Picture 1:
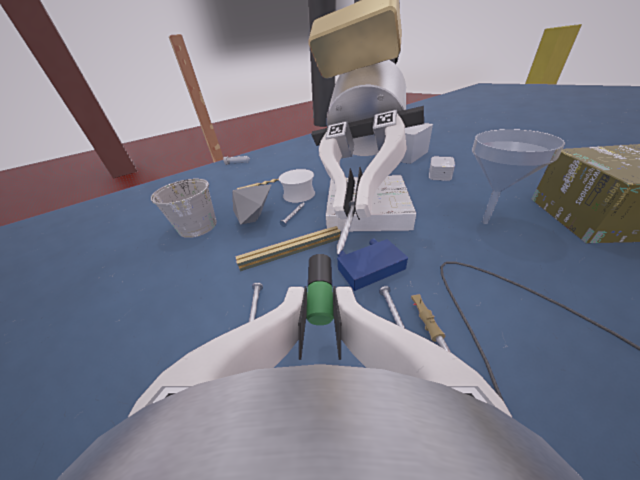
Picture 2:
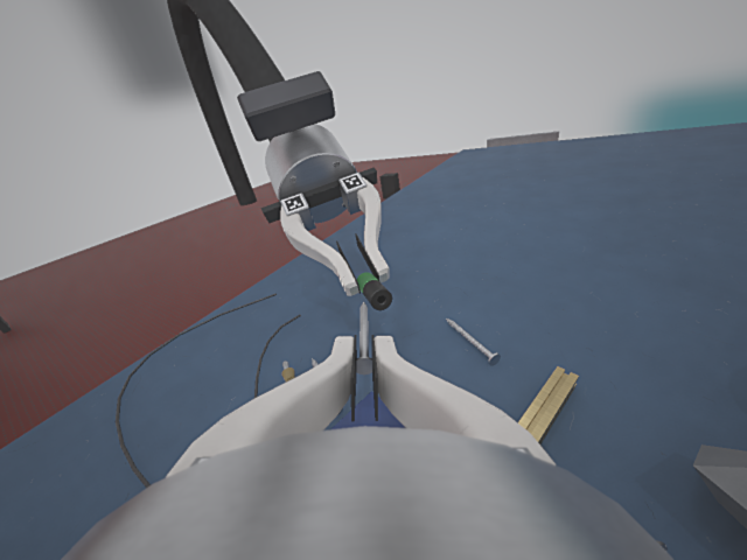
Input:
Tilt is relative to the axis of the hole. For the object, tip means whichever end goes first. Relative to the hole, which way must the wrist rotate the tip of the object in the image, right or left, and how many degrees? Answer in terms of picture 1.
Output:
Right, 16.3 degrees
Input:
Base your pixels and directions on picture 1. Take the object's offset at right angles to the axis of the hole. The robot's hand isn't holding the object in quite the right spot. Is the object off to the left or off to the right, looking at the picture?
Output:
It's off to the right.
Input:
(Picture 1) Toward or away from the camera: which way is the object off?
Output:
Toward the camera
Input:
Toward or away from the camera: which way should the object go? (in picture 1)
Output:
Away from the camera
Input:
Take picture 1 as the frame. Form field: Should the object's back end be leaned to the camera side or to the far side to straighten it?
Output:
The back end should be leaned 5.1° to the camera side.
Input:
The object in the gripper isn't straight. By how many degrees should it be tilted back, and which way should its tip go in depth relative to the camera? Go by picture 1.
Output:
5.1°, tip away from the camera
